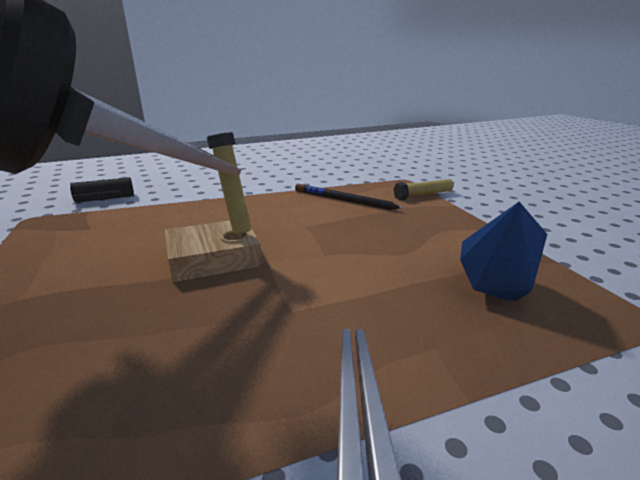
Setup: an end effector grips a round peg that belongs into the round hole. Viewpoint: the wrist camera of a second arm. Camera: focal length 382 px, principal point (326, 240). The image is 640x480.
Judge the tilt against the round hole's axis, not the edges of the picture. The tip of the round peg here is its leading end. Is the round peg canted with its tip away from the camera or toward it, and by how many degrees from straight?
Tip toward the camera, 16°
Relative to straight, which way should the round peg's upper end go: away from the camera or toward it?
Its upper end should go toward the camera.
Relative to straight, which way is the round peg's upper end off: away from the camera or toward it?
Its upper end is off away from the camera.
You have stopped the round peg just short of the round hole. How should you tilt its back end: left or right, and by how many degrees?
Right, 8°
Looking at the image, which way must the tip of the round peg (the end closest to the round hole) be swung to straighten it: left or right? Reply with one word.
left
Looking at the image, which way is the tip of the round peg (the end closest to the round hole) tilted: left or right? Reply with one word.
right
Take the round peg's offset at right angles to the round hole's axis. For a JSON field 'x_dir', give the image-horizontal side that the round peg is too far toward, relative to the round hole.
right
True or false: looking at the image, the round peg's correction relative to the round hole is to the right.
False
